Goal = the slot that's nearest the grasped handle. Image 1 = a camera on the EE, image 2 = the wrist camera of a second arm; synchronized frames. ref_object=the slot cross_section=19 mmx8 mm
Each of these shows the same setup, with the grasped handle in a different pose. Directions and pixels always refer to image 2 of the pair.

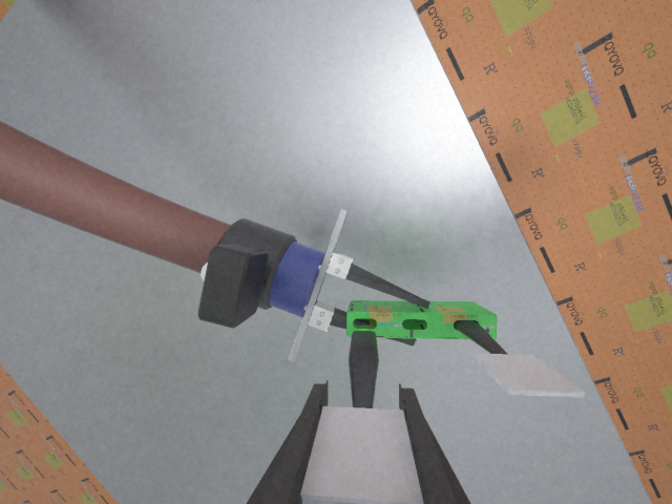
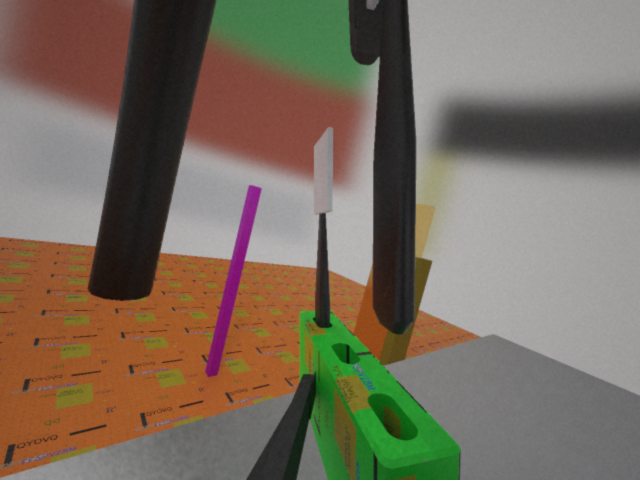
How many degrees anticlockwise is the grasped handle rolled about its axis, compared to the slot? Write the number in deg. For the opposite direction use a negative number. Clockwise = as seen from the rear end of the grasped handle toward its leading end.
0
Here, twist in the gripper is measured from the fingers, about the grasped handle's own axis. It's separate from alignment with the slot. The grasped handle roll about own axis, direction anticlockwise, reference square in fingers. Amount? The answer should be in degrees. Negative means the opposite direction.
0
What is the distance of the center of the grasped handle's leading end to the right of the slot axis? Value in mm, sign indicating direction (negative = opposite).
0

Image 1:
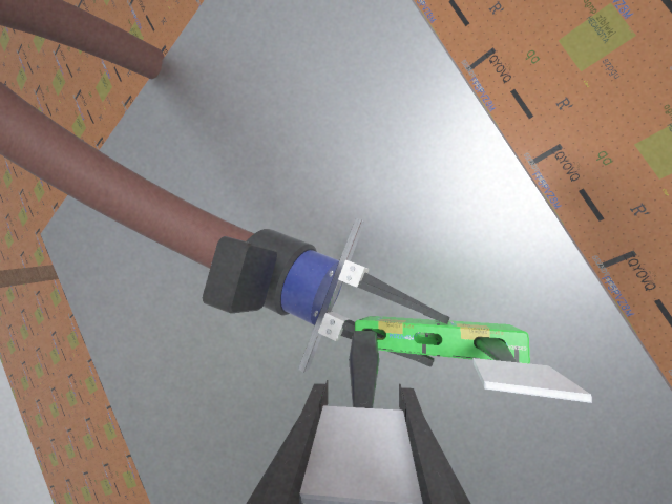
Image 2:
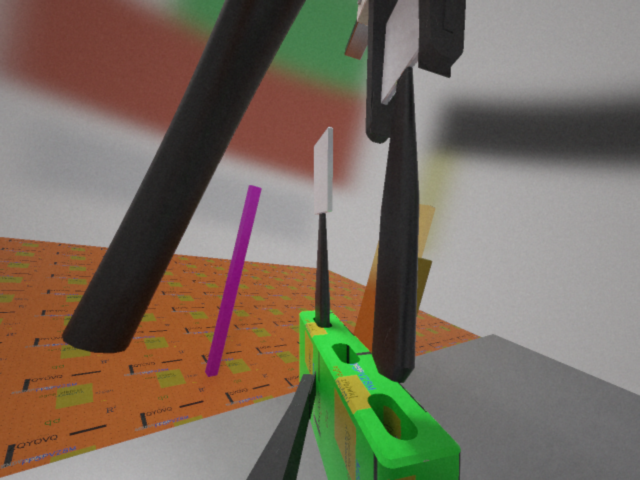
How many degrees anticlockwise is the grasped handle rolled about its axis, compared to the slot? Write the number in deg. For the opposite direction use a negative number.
0
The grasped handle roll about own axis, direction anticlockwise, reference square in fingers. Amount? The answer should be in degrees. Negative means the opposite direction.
0
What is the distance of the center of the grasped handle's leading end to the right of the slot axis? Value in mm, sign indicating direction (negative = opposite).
0
